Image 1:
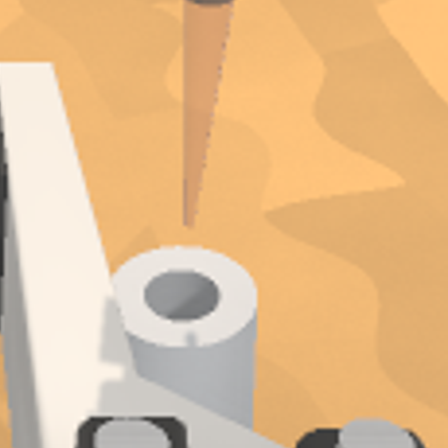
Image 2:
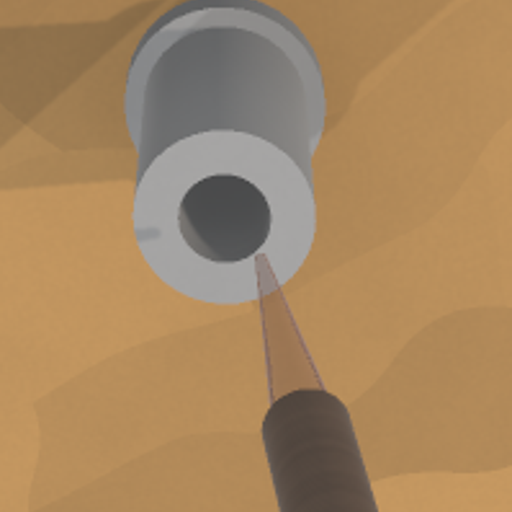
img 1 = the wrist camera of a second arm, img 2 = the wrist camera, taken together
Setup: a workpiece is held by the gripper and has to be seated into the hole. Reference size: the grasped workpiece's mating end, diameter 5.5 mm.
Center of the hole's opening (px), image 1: [181, 295]
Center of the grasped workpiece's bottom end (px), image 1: [188, 225]
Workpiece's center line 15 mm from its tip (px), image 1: [198, 114]
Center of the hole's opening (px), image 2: [224, 219]
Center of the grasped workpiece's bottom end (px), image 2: [260, 258]
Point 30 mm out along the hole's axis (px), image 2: [223, 355]
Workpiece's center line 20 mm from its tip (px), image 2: [288, 363]
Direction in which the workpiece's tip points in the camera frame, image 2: [-0.17, -0.60, 0.78]
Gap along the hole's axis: 8.0 mm
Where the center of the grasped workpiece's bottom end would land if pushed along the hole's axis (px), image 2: [259, 224]
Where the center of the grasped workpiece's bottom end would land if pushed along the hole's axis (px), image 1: [188, 276]

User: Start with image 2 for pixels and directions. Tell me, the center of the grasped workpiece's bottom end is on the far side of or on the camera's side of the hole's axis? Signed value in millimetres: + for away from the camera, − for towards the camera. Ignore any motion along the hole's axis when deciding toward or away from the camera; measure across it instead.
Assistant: +0.6

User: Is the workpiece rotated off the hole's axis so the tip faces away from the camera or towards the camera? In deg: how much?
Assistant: 3.4° towards

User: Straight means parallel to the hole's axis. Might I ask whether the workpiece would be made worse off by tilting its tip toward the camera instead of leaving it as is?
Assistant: Yes

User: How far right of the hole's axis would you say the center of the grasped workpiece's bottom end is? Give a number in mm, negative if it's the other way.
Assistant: +3.4

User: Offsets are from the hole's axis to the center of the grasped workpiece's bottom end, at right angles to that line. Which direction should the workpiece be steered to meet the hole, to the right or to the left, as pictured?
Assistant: It should be steered to the left.

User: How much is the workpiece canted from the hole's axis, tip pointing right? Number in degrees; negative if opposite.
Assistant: -6.3

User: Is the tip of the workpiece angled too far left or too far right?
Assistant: Too far left

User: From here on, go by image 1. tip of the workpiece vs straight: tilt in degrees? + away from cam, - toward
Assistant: -6.1°
